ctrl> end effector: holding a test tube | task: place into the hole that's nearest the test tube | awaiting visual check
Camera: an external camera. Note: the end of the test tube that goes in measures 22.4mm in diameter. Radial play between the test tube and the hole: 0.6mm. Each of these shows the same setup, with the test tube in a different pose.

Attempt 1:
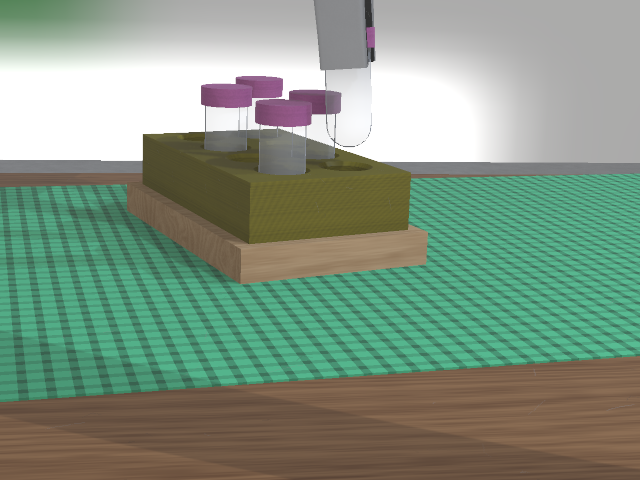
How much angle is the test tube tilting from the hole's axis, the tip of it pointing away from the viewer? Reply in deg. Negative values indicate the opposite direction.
-3.4
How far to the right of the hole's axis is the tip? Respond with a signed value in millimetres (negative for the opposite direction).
+1.9
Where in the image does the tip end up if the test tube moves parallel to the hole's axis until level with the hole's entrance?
(348, 166)
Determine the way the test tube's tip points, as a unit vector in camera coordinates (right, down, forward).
[0.03, 0.98, 0.18]

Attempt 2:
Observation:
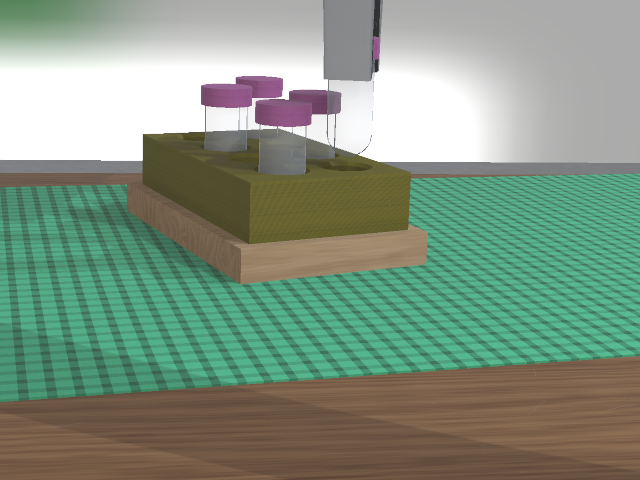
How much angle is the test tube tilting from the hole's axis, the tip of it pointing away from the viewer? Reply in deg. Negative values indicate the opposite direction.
+1.4
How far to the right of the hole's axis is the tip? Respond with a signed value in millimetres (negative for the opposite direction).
+1.7
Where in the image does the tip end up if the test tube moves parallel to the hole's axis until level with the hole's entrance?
(348, 165)
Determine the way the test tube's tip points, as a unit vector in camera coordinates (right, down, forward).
[-0.02, 0.96, 0.26]

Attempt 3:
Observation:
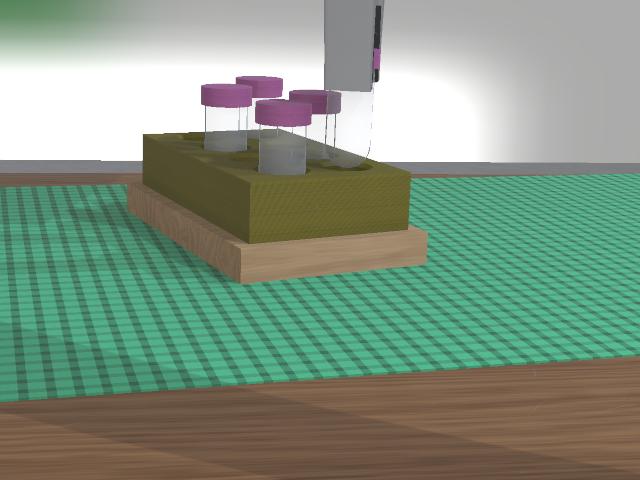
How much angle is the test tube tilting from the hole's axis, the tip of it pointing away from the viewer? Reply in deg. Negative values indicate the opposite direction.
-5.2
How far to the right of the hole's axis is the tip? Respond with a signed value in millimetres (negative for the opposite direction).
+0.8
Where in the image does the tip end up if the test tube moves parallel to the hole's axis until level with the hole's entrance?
(346, 168)
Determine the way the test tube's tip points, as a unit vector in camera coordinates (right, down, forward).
[-0.05, 0.99, 0.15]

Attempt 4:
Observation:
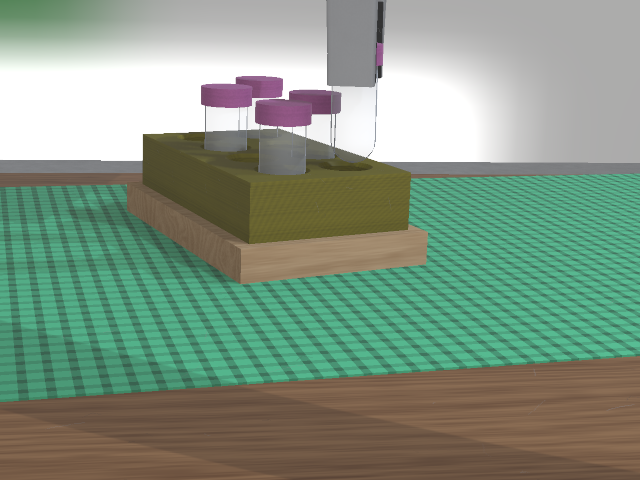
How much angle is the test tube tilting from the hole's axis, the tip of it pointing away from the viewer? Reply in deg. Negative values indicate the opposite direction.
+0.8
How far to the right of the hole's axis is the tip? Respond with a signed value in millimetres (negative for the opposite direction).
+3.7
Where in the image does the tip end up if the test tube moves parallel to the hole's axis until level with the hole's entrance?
(352, 166)
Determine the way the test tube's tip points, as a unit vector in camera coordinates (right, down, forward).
[-0.02, 0.97, 0.25]

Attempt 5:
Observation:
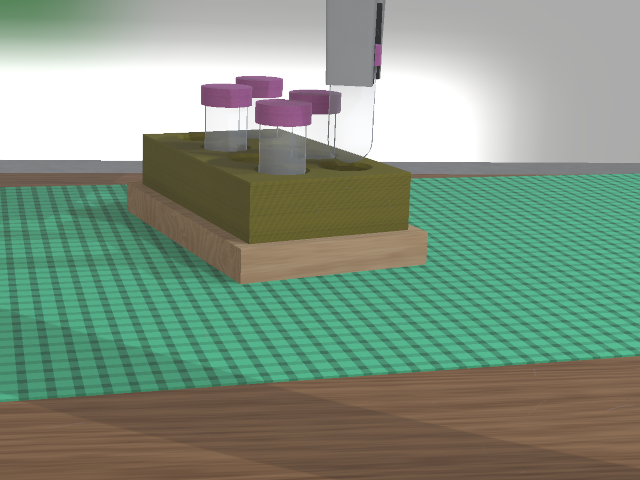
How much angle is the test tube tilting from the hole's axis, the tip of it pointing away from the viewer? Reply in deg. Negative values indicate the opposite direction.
-1.0
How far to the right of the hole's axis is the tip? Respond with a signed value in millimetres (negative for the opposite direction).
+2.0
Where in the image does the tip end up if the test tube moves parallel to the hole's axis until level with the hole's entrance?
(349, 165)
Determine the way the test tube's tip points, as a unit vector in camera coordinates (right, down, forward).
[-0.04, 0.97, 0.22]

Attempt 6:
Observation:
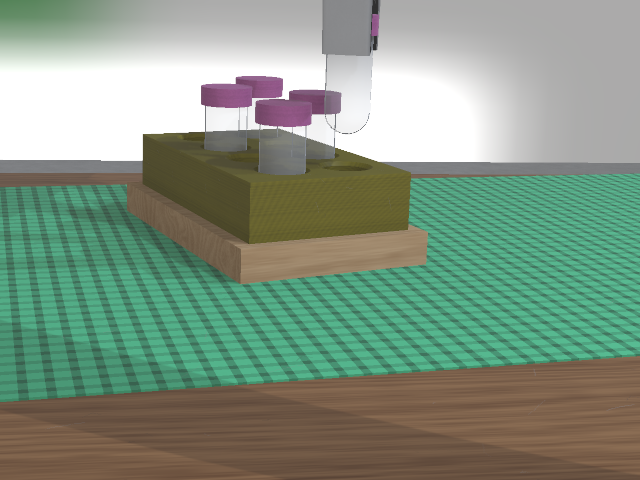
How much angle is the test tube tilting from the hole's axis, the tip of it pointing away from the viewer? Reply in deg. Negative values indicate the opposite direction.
0.0
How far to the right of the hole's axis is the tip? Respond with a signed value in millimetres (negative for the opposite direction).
0.0
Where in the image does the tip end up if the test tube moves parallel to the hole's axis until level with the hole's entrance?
(345, 166)
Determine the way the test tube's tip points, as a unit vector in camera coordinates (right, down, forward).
[-0.03, 0.97, 0.24]

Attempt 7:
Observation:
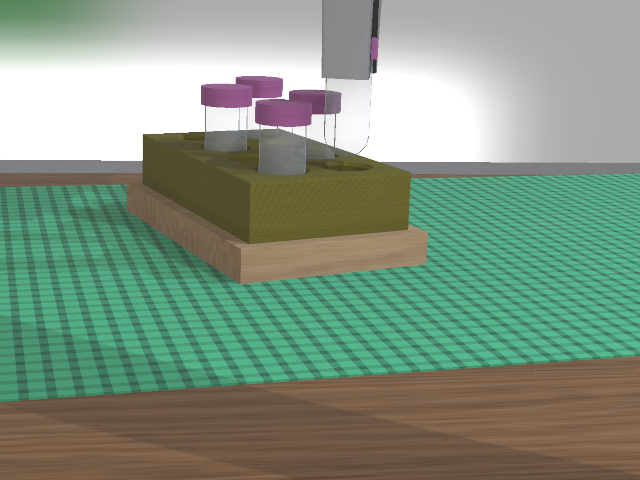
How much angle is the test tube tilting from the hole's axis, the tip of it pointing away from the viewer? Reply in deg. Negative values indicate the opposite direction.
-0.2
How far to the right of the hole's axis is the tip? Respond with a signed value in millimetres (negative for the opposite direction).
+0.1
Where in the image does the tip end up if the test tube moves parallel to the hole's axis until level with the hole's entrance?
(345, 166)
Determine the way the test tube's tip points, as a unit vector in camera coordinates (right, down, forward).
[-0.03, 0.97, 0.23]

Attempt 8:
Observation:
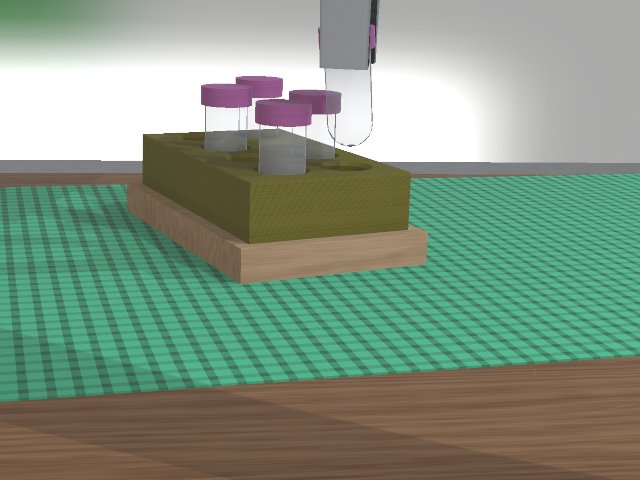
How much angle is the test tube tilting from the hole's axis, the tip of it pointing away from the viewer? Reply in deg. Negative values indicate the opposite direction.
+5.2
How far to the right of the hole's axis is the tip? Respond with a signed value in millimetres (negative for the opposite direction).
+2.5
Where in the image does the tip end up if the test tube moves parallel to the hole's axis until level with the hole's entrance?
(350, 166)
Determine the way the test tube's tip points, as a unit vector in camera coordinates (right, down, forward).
[0.05, 0.95, 0.32]
